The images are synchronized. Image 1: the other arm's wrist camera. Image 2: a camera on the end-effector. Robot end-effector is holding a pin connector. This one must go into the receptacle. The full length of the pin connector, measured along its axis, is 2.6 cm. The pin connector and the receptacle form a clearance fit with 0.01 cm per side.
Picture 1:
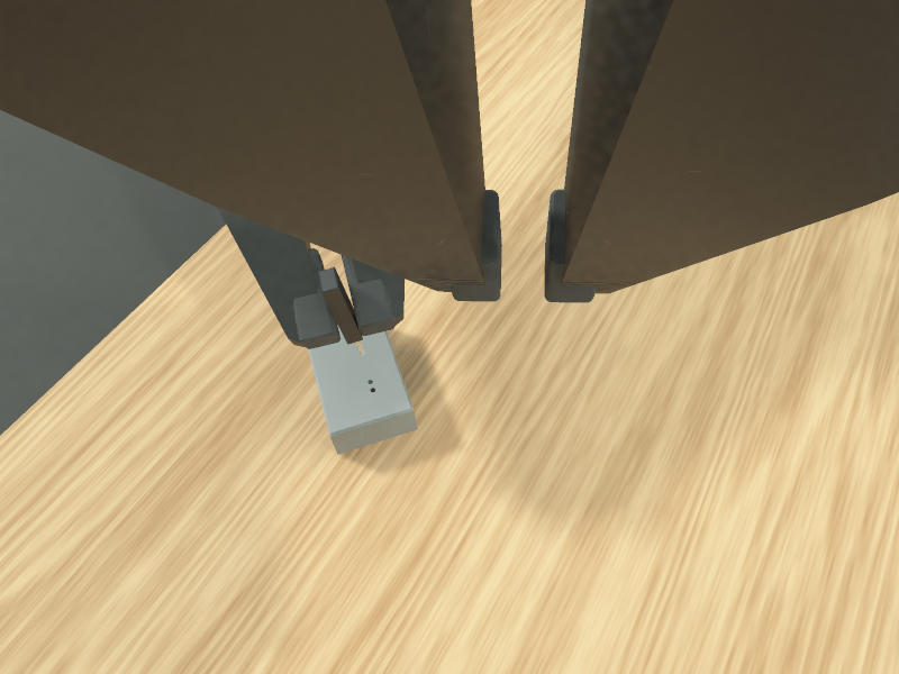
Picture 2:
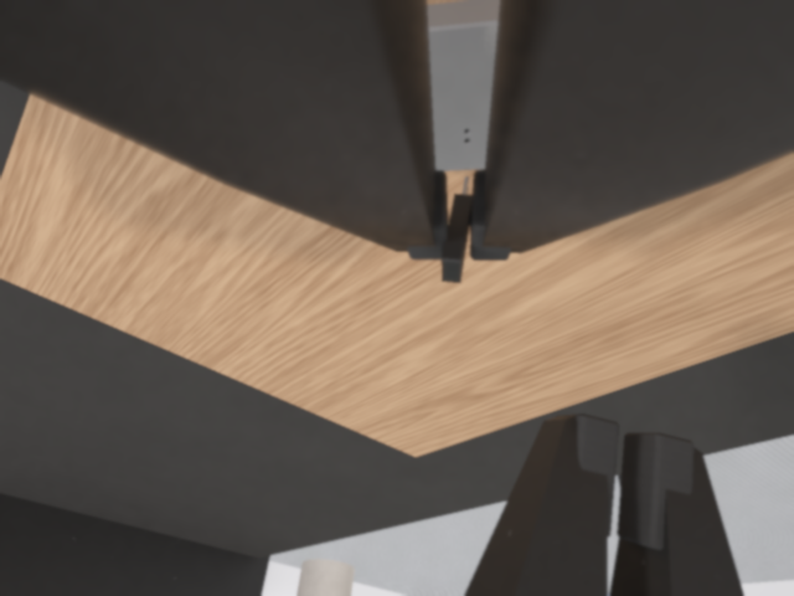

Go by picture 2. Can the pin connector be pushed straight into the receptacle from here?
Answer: No. Tilt the pin connector's back end 6 deg right, pivoting on its tip. Turn it 4 deg counterclockwise, as seen from its back end. Then slide it straight in.
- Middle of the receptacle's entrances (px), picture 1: (371, 385)
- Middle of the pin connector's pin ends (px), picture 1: (361, 349)
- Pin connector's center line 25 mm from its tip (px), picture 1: (329, 281)
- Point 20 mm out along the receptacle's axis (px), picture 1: (359, 341)
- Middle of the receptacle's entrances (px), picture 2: (467, 136)
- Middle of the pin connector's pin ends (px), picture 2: (467, 182)
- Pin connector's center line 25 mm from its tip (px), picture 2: (451, 269)
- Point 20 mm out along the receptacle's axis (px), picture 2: (466, 194)
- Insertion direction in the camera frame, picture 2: [0.08, -0.77, 0.63]
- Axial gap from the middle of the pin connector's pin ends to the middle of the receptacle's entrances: 16 mm
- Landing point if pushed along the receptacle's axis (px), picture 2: (467, 136)
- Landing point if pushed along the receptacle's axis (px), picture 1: (371, 385)
